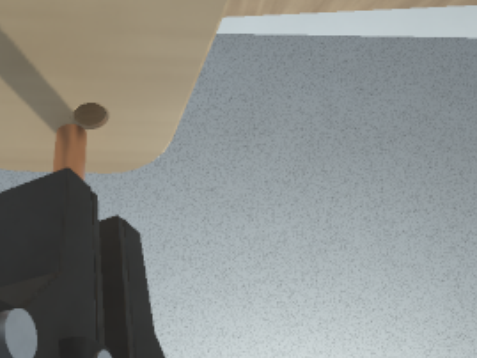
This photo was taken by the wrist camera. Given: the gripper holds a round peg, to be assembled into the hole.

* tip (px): (71, 132)
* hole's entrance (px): (89, 116)
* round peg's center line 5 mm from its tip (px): (70, 153)
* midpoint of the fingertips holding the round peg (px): (60, 219)
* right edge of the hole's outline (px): (106, 115)
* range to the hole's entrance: 9.0 cm
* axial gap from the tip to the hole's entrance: 0.4 mm
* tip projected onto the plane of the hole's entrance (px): (71, 131)
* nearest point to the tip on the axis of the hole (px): (90, 118)
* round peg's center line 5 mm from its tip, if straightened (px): (73, 153)
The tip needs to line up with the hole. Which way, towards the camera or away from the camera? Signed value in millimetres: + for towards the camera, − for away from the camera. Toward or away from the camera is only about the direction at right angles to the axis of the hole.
3.5
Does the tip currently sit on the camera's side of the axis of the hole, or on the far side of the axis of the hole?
far side
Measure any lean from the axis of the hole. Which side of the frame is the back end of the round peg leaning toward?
Left
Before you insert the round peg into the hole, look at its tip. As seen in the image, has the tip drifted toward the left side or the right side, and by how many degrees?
The right side, 6 degrees
